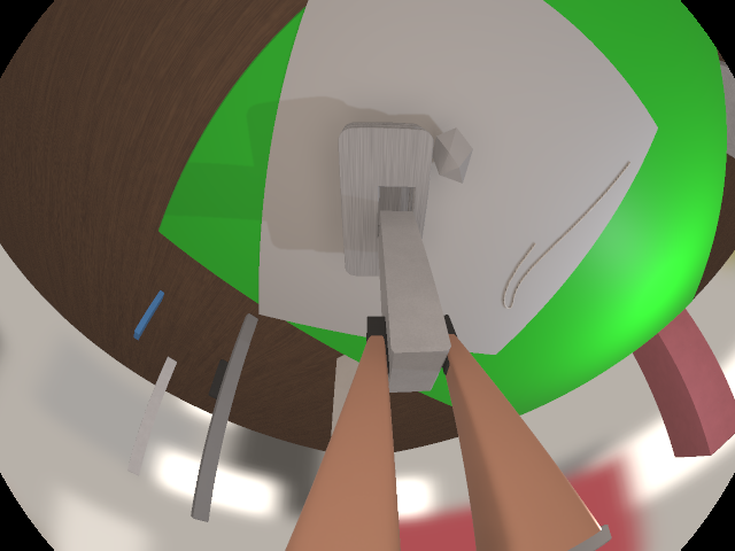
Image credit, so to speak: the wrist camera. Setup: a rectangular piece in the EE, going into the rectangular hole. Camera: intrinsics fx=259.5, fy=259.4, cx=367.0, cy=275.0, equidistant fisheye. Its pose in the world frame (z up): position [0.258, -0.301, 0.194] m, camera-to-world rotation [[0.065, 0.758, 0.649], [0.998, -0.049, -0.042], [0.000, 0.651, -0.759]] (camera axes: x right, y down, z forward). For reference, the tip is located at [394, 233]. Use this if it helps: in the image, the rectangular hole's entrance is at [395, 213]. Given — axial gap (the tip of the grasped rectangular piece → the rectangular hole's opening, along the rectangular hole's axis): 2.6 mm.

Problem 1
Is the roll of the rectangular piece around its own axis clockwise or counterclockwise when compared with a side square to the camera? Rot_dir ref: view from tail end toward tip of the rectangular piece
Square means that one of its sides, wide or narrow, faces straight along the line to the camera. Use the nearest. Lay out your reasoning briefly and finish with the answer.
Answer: Across its tip, its midline runs from [380, 233] to [408, 234]
Square to the camera, that would run from [381, 236] to [408, 231]
So it's rolled about 11° clockwise
So: clockwise

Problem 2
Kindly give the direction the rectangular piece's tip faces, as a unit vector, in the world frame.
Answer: [0.00, 0.00, -1.00]

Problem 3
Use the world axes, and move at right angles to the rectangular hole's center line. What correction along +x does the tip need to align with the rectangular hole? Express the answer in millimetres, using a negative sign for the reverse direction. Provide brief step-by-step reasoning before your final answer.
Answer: Move right ≈ 3.1 mm, along [-0.15, 0.99, 0.00]
Move to the far side ≈ -15.0 mm, along [0.99, 0.15, 0.00]
x: 3.1 × -0.15 + -15.0 × 0.99 = -15.3 mm
So: -15.3

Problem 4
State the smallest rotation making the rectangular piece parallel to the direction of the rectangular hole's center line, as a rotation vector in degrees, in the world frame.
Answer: [0, 0, 0]

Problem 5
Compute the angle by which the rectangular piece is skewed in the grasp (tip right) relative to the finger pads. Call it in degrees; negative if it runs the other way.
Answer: 0

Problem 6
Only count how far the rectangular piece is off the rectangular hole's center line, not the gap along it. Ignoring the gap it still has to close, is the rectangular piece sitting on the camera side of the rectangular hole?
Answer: No

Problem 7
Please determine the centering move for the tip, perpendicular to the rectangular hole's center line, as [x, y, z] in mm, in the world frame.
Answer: [-15.3, 0.9, 0.0]

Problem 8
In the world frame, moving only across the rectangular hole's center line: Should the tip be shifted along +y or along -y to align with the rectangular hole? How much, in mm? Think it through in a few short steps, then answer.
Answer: Move right ≈ 3.1 mm, along [-0.15, 0.99, 0.00]
Move to the far side ≈ -15.0 mm, along [0.99, 0.15, 0.00]
y: 3.1 × 0.99 + -15.0 × 0.15 = 0.8 mm
So: +y, 0.8 mm
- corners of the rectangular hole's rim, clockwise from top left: [379, 187], [414, 188], [409, 237], [378, 236]
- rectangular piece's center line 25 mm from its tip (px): [398, 254]
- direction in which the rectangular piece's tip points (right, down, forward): [0.00, -0.65, 0.76]
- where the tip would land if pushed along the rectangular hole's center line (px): [394, 232]
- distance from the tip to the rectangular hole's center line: 15.3 mm
